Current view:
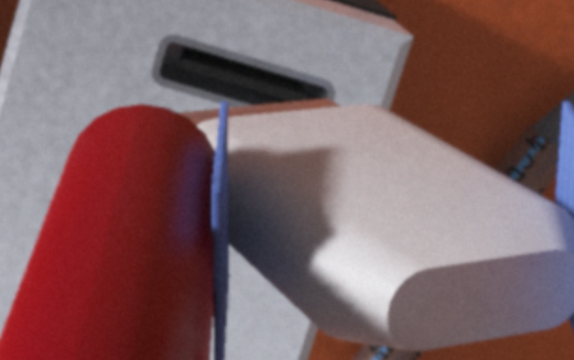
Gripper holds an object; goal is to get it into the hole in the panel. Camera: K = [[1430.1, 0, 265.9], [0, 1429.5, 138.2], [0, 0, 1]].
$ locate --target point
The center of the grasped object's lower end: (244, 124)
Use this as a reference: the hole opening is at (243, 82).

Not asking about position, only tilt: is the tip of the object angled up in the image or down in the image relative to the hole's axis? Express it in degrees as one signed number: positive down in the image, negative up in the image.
-6
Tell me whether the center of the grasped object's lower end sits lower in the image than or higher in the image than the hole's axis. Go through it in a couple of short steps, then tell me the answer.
Tip at (244, 124), hole at (243, 82)
Gap along the axis ≈ 23.5 mm
Pushed straight in, it lands at (238, 88)
Its miss has a component of 5.8 px down in the image
Scale that way ≈ 8.3 px/mm
Offset = 5.8 / 8.3 = 0.7 mm
Final answer: lower
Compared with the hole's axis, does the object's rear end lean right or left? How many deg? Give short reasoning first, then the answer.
Tip at (244, 124)
30 mm back along its center line: (377, 219)
If it were straight, that would be at (255, 191)
The difference has a component of 123.8 px right
At about 11.95 px/mm, that's 123.8 / 11.95 = 10.4 mm
Its rear end leans asin(10.4 / 30) = 20° that way, so its tip points left
Final answer: right, 20 degrees
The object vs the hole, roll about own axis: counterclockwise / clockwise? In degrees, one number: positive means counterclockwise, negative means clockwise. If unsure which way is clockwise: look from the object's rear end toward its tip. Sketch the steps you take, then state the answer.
Across its tip, its midline runs from (244, 143) to (245, 105)
Matched to the hole, that would run from (238, 143) to (250, 105)
So it's rolled about 17° counterclockwise
Final answer: +17
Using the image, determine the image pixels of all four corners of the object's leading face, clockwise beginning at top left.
(154, 114), (331, 97), (330, 134), (154, 153)
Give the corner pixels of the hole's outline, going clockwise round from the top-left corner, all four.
(168, 40), (329, 88), (318, 124), (157, 77)
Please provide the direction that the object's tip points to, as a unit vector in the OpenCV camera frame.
[-0.39, -0.28, 0.88]
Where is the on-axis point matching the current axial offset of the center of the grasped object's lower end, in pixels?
(250, 118)
